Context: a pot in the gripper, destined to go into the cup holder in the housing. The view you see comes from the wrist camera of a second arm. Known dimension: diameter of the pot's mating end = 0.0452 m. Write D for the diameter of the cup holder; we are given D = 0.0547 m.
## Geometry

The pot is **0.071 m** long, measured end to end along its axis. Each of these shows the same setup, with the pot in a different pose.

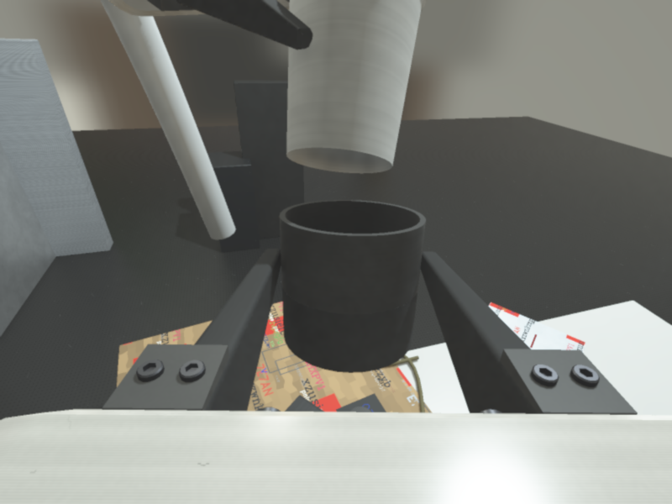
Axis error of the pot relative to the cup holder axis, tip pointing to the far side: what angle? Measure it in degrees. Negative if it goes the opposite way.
-17.6
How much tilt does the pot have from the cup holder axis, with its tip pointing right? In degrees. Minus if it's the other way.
-4.1
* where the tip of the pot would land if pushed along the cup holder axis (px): (338, 206)

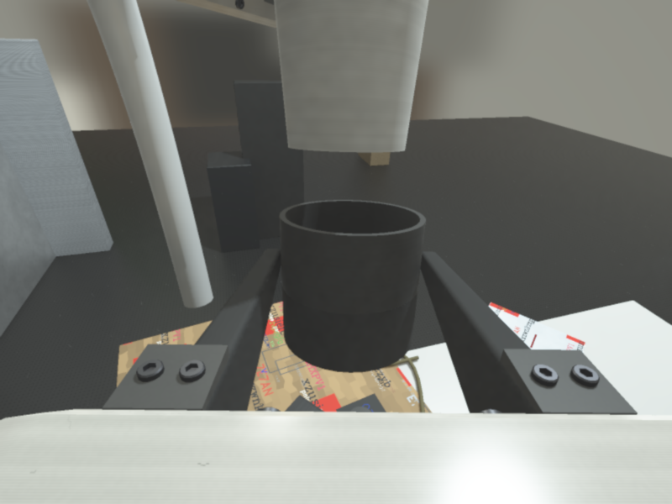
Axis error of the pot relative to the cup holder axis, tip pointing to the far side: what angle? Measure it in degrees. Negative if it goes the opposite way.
-0.1
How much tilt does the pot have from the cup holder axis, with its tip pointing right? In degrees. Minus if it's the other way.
+0.1
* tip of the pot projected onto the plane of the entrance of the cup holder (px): (344, 212)

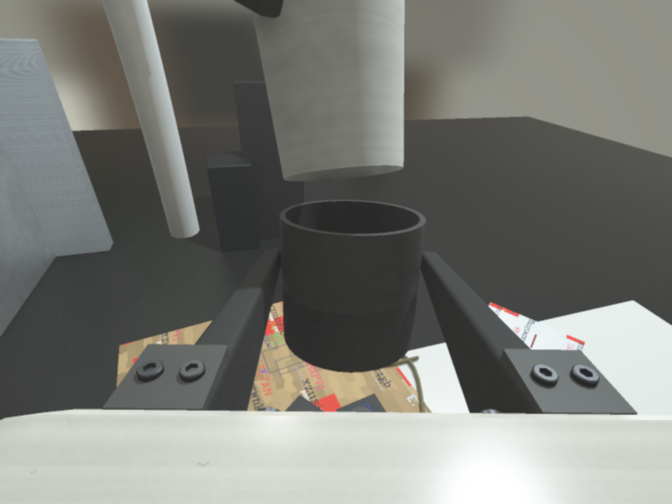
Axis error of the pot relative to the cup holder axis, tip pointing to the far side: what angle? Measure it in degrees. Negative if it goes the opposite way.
-12.4
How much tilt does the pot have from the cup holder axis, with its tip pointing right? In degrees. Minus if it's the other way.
+7.1
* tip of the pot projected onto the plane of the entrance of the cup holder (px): (342, 216)

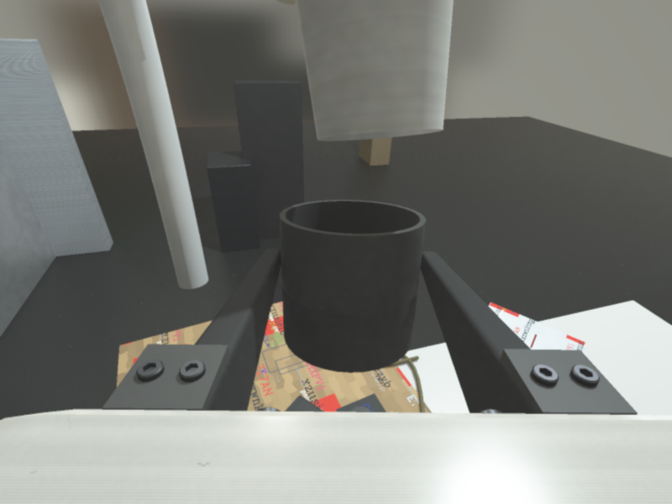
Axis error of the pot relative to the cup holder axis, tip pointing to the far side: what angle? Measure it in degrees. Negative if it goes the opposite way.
-4.3
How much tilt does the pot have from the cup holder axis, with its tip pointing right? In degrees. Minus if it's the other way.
+5.8
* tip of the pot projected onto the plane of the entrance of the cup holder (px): (373, 217)

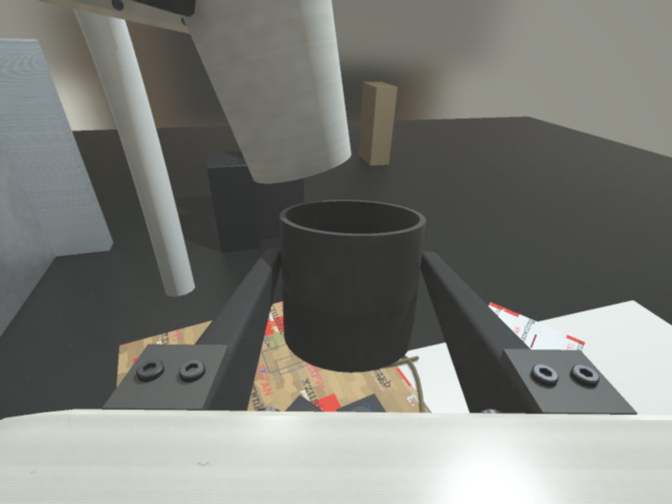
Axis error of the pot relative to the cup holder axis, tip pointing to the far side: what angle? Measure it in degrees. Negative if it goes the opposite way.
+8.1
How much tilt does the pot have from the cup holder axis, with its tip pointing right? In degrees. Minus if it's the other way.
+14.3
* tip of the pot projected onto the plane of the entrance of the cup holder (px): (302, 202)

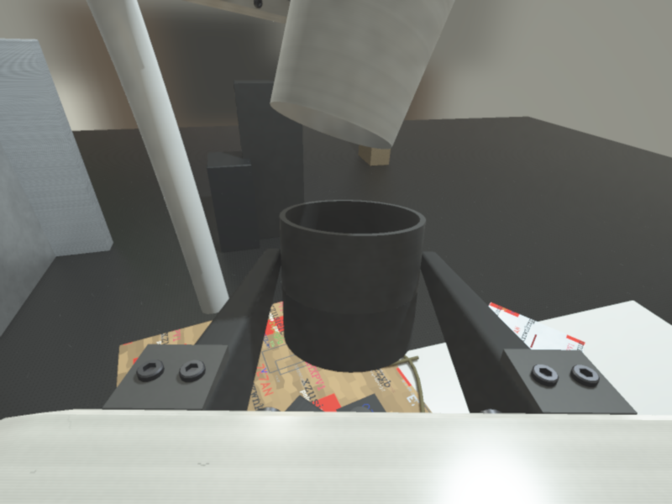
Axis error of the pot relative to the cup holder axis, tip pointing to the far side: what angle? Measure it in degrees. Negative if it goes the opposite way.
-9.4
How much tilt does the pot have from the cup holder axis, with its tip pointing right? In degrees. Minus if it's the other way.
-16.9
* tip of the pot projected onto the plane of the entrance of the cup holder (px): (330, 218)
